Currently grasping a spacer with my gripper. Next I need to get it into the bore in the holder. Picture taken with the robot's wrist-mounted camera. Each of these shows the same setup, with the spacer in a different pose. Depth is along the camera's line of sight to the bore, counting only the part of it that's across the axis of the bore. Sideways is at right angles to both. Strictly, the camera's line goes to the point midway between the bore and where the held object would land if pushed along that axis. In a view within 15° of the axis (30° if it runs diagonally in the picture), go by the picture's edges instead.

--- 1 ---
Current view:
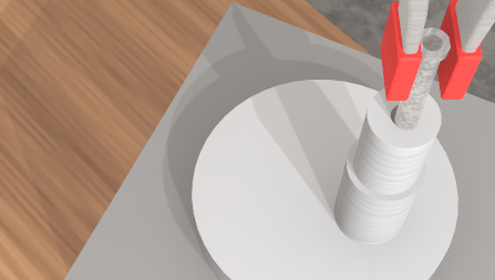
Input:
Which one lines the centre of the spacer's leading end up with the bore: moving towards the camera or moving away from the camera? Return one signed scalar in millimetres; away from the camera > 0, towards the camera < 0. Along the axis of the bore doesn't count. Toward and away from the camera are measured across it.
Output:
1.5

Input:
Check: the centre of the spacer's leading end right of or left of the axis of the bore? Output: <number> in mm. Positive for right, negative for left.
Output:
0.9

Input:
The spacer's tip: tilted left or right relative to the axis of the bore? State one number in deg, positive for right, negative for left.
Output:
1

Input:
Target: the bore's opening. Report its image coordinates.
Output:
[404, 116]

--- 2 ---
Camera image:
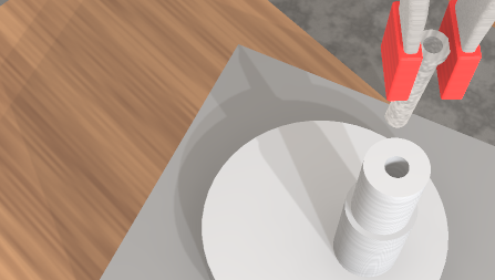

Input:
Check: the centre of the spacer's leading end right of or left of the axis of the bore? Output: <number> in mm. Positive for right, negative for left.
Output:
-4.9

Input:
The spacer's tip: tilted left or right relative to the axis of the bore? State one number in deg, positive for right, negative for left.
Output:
-4

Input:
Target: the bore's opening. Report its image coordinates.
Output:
[396, 167]

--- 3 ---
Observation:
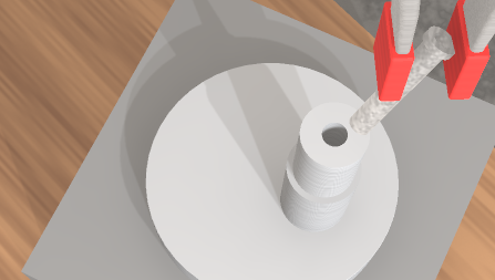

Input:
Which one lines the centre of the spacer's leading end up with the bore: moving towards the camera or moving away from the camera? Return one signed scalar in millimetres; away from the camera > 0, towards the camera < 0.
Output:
2.3

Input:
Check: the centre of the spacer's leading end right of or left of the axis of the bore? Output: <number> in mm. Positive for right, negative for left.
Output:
5.4

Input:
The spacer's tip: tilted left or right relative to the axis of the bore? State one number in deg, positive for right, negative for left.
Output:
-20

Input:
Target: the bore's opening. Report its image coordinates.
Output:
[334, 134]

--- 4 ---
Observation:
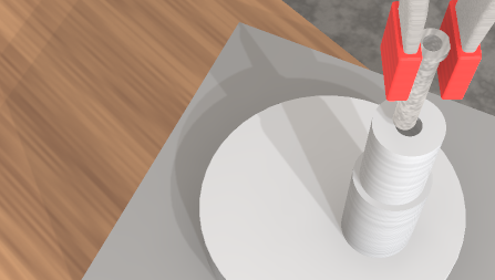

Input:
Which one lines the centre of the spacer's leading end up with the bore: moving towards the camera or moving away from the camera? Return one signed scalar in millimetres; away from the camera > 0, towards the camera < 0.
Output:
0.6

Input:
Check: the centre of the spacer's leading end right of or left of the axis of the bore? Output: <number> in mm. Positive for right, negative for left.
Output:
-1.6

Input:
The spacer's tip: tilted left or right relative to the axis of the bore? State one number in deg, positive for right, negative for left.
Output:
-2

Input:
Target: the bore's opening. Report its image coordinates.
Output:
[408, 125]

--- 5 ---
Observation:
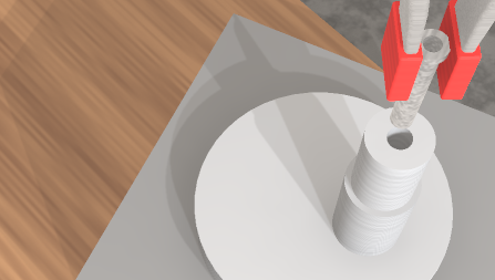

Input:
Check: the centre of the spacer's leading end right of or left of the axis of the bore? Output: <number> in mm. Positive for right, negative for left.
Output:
-1.5

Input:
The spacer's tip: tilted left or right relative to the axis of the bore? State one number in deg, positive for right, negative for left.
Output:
-1

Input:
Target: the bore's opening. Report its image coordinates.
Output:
[399, 138]

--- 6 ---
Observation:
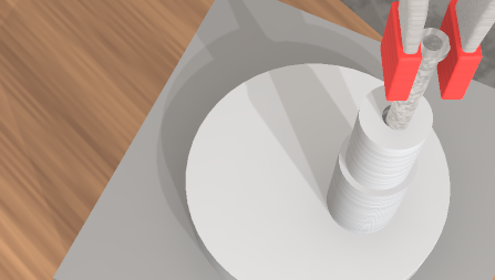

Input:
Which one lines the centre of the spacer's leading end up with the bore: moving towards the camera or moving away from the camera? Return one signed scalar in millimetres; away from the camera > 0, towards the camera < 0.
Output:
1.6

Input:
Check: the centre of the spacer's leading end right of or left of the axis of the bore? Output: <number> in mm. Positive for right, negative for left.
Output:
0.8

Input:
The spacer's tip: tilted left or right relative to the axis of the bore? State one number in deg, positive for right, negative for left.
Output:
-1

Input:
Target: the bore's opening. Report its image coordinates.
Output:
[395, 116]

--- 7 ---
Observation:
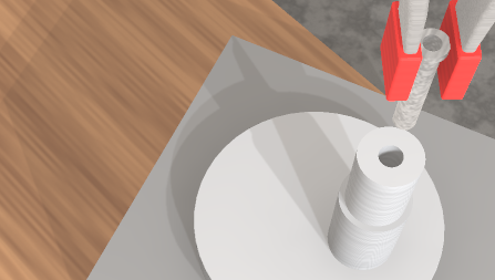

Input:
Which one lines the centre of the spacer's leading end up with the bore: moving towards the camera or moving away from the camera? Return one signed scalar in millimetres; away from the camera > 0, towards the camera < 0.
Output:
0.0

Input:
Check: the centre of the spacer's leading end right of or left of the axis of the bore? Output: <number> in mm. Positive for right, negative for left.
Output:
0.0

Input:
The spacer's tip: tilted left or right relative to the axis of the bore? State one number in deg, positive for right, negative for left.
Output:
0

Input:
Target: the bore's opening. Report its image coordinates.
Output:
[391, 156]

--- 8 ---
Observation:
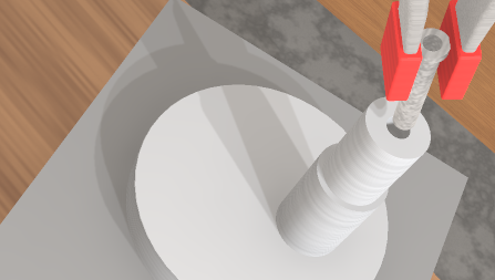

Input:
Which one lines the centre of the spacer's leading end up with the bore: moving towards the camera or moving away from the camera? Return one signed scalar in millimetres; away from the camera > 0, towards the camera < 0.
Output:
1.3

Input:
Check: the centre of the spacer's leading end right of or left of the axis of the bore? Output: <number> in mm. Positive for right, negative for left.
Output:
-0.2

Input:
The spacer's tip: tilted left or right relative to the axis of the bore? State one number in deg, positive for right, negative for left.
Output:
12

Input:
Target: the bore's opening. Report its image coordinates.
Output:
[398, 127]
